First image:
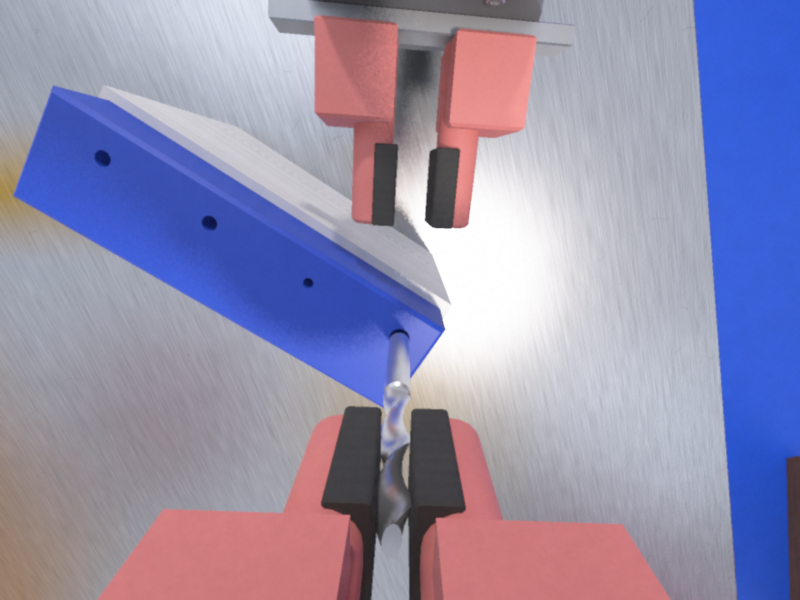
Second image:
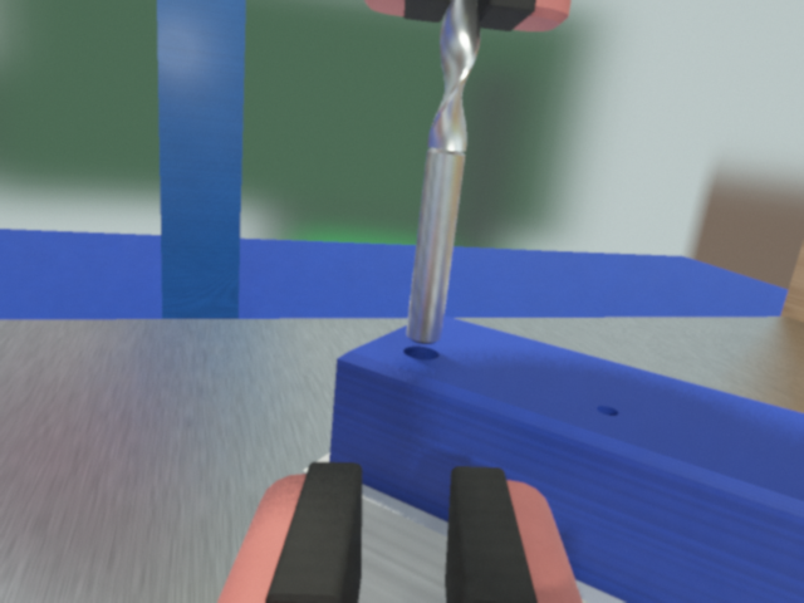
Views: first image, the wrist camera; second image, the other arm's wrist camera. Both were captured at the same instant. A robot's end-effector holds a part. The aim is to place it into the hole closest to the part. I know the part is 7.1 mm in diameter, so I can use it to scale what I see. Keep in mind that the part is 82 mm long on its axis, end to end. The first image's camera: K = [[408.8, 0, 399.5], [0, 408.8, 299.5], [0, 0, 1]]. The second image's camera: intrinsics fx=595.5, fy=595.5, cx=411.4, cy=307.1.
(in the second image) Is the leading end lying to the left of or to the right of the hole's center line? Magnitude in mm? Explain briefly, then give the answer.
Leading end at (423, 339), hole at (421, 352)
Gap along the axis ≈ 2.9 mm
Pushed straight in, it lands at (421, 352)
Its miss has a component of 0.4 px right
Scale that way ≈ 4.97 px/mm
Offset = 0.4 / 4.97 = 0.1 mm
=> 0.1 mm right
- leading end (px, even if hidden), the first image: (399, 341)
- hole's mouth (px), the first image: (399, 338)
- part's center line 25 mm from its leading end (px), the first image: (397, 374)
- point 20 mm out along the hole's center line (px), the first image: (398, 362)
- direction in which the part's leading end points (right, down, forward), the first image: [0.01, -0.28, 0.96]
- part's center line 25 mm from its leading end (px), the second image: (438, 214)
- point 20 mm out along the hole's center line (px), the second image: (432, 255)
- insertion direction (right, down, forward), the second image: [-0.11, 0.95, 0.29]
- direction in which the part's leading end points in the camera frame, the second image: [-0.11, 0.95, 0.29]
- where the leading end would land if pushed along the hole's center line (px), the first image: (399, 338)
